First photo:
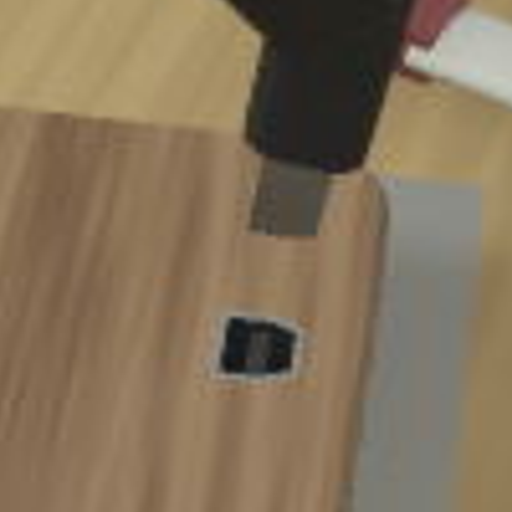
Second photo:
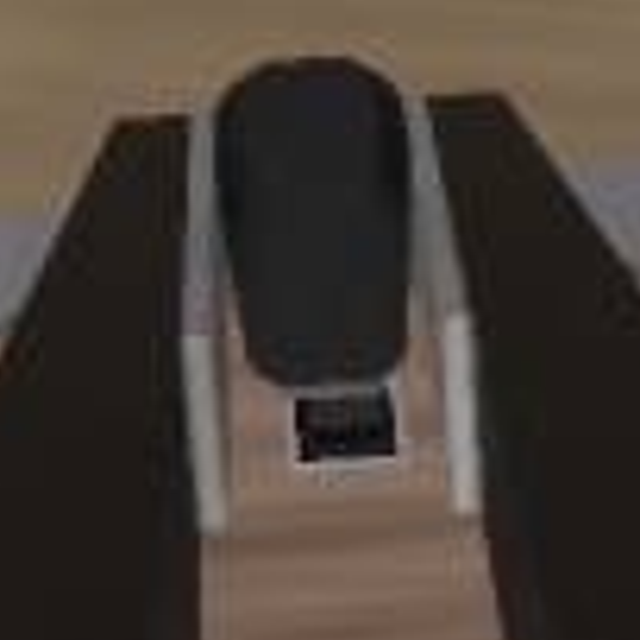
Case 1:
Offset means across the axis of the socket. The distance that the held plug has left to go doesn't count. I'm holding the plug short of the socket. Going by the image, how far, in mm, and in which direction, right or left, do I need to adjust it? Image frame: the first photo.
1.9 mm, left
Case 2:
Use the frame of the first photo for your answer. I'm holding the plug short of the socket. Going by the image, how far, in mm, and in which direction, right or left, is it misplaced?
1.9 mm, right
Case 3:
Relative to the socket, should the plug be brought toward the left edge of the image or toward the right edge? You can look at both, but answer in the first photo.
It should be brought toward the left edge.
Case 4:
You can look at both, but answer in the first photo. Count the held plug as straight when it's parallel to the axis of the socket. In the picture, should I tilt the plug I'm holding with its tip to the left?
No
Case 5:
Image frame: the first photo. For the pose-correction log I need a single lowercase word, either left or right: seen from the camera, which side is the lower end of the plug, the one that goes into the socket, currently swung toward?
left
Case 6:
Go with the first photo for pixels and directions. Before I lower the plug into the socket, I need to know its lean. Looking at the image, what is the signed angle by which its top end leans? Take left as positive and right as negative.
-8°
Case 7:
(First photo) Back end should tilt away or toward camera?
away
